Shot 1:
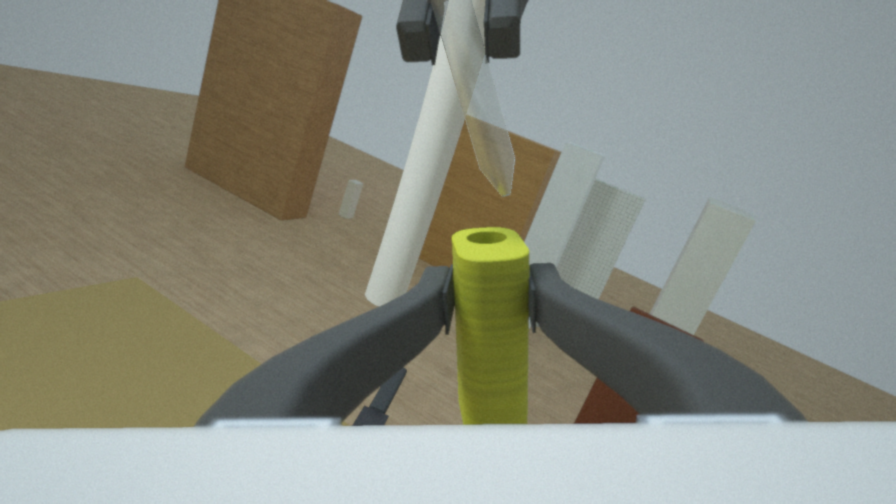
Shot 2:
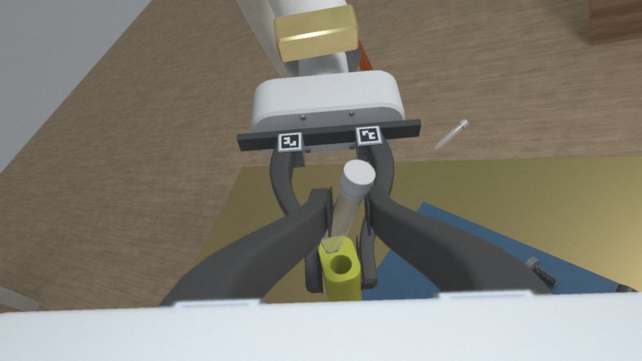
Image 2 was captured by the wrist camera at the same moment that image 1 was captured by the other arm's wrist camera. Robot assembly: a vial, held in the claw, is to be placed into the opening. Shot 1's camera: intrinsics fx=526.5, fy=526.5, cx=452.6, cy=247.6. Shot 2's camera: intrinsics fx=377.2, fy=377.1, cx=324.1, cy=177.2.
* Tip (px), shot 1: x=506, y=195
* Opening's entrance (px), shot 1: x=486, y=237
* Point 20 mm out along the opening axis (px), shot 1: x=485, y=167
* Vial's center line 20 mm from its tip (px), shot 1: x=485, y=123
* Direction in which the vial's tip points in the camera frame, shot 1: [0.29, 0.93, 0.22]
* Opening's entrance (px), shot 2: x=340, y=264
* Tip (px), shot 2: x=328, y=252
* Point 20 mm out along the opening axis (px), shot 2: x=338, y=242
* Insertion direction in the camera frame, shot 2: [0.09, 0.69, 0.72]
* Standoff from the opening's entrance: 12 mm
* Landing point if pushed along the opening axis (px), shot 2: x=330, y=265
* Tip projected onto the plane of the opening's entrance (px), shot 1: x=506, y=237
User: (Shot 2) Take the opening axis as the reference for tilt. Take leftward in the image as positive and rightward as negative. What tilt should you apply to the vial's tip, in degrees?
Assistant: -15°
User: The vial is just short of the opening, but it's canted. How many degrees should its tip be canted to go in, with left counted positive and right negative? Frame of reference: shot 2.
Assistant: -15°
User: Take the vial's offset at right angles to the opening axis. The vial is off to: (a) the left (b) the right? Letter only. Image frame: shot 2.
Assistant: a
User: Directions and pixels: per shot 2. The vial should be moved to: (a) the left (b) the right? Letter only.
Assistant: b
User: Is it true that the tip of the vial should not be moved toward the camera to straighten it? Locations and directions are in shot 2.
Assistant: No
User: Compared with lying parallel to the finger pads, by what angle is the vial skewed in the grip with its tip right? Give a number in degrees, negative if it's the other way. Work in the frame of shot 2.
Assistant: -16
